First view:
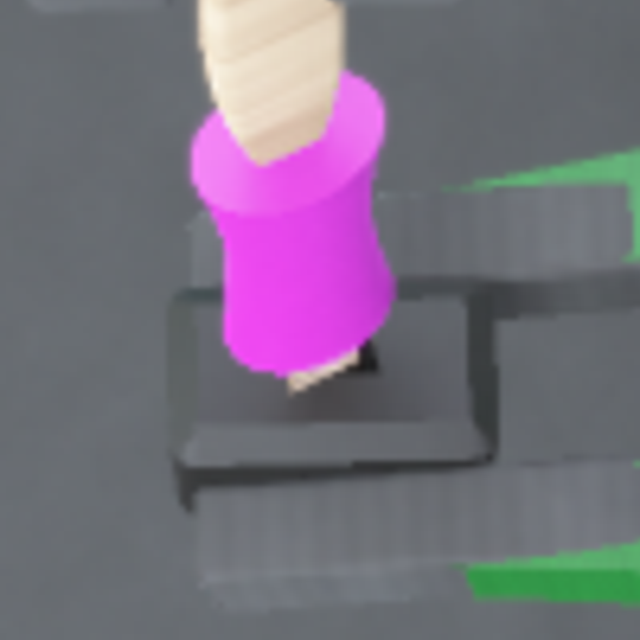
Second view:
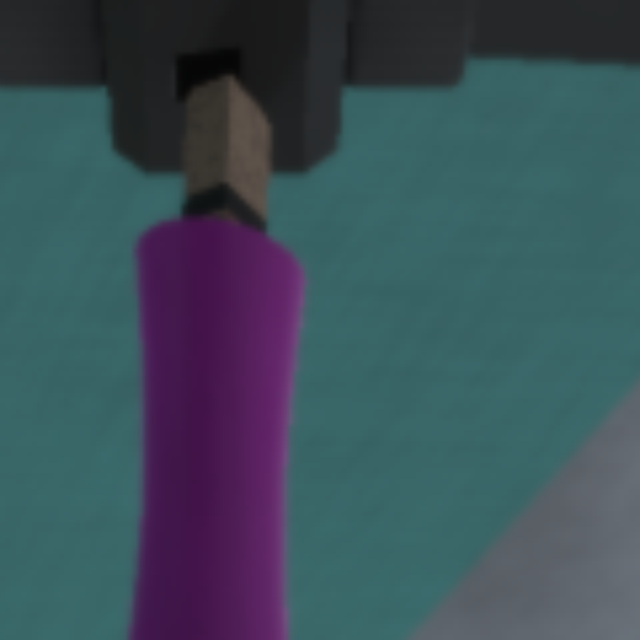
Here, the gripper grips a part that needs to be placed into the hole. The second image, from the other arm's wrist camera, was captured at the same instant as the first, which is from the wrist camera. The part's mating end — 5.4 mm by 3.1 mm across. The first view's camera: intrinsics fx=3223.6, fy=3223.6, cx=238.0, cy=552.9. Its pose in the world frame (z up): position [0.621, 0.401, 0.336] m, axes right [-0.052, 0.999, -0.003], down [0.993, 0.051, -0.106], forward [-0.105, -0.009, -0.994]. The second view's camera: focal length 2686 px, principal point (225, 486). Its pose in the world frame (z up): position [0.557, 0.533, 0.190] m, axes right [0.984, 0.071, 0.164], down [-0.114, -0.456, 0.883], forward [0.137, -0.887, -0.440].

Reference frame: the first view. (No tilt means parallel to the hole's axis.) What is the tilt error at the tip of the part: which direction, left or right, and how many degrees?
Right, 2°
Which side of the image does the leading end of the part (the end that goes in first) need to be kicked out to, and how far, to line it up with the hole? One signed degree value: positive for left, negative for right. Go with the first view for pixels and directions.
2°
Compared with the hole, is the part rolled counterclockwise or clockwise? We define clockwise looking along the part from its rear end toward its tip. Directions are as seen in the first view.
Counterclockwise
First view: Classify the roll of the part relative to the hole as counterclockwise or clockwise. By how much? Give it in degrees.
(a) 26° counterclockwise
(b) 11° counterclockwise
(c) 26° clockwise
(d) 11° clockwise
a
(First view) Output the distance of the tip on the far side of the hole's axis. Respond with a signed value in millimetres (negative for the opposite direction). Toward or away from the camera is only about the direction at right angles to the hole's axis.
-1.1
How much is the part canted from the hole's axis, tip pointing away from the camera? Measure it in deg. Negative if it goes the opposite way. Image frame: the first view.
-1
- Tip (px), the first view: (315, 362)
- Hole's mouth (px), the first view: (337, 348)
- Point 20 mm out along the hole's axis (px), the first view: (337, 252)
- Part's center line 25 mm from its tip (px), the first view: (298, 230)
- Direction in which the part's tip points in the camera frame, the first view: [0.07, 0.29, 0.95]
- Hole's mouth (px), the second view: (207, 78)
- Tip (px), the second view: (225, 98)
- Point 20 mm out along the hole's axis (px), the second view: (206, 388)
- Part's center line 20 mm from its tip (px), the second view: (216, 412)
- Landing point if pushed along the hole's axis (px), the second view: (225, 94)
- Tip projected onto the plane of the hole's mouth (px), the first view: (316, 363)
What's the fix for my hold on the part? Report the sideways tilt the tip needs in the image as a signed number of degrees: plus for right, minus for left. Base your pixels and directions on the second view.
-2°
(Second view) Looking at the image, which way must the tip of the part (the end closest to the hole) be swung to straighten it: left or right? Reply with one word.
left
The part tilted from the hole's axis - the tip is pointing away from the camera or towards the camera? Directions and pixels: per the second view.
Towards
